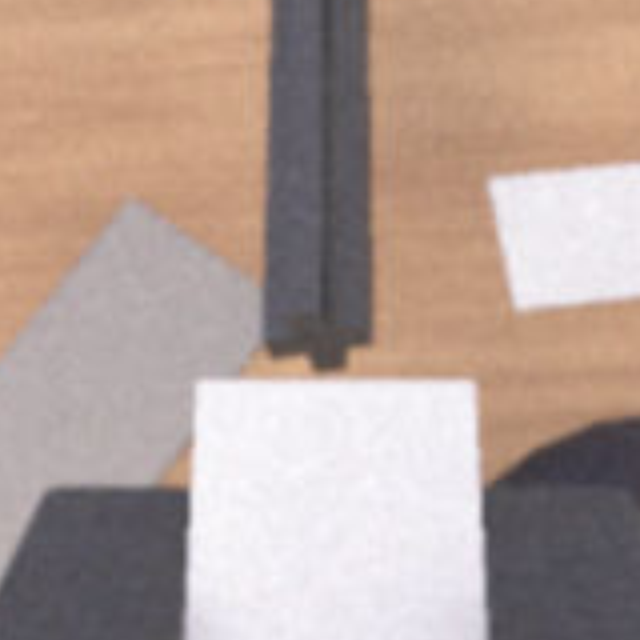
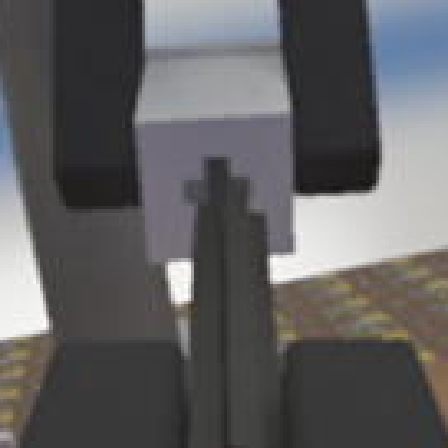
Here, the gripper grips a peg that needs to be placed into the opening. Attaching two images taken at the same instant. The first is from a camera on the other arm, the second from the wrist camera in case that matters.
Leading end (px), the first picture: x=317, y=343
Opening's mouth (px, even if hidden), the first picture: x=336, y=451
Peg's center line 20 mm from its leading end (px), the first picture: x=319, y=166
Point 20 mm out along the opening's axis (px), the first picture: x=336, y=260
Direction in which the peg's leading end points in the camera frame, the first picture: [0.00, 0.87, -0.48]
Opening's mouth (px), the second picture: x=217, y=190
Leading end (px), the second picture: x=229, y=217
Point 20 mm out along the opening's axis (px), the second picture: x=217, y=244
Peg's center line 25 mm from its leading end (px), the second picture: x=231, y=295
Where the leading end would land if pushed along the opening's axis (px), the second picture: x=228, y=189
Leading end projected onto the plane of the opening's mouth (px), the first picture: x=317, y=451

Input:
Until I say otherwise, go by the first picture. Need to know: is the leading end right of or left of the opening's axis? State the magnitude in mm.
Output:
1.6 mm left

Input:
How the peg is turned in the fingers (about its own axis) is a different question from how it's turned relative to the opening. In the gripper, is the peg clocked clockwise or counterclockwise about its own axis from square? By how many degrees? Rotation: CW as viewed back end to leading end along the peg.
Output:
12.3 degrees clockwise

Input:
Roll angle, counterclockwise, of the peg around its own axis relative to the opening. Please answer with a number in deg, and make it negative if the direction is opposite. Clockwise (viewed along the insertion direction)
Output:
-15.1

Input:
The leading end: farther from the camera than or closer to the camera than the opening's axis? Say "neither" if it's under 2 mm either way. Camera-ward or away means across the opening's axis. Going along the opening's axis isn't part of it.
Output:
neither

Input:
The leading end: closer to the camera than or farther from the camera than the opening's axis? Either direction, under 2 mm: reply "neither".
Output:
neither

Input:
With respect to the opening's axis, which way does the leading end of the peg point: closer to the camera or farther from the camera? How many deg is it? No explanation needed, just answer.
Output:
0.0 degrees

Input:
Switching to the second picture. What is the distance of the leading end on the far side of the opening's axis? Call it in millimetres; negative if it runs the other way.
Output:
-0.1
